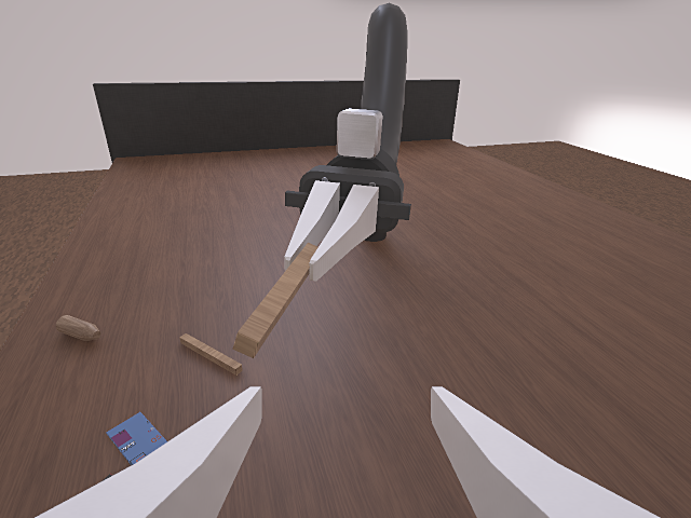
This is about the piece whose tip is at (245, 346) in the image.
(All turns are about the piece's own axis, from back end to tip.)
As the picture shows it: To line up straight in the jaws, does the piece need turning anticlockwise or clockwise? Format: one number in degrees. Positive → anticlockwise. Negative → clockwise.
18
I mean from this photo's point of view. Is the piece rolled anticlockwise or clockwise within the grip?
Clockwise
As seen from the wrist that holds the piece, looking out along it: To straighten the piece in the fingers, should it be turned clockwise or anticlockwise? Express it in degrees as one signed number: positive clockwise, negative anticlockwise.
18
